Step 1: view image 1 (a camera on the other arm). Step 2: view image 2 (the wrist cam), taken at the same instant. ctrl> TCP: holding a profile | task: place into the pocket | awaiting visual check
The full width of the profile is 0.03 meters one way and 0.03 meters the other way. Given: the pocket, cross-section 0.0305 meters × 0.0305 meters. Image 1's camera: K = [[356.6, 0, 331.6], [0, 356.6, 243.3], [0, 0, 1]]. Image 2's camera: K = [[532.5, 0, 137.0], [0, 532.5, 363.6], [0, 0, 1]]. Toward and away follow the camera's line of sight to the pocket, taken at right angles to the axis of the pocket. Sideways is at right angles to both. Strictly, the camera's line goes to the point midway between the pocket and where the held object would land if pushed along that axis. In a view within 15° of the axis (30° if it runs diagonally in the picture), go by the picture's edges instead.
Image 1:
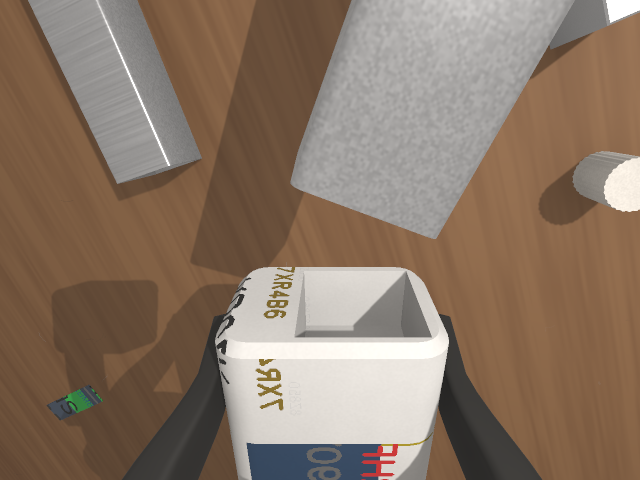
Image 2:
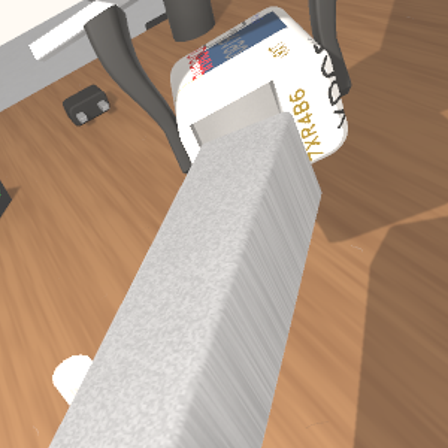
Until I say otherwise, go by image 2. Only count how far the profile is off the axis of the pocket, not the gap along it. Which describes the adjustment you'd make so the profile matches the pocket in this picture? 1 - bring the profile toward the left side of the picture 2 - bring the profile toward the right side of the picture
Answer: 1
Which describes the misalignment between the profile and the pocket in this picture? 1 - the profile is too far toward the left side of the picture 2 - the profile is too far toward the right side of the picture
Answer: 2
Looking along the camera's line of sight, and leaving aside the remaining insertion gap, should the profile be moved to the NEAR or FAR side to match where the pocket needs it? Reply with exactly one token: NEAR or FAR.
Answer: FAR
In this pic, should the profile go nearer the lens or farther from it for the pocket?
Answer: Farther
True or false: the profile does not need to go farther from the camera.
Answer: False
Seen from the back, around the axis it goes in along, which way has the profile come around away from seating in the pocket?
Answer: Counterclockwise
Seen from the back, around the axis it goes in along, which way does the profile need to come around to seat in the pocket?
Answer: Clockwise
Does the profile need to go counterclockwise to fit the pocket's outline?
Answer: No
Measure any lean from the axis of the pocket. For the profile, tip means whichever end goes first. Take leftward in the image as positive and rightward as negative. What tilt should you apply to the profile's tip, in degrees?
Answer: 22°
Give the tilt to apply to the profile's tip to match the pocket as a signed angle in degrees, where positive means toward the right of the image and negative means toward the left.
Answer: -22°
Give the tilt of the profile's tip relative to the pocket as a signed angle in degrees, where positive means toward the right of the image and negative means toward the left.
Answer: +22°
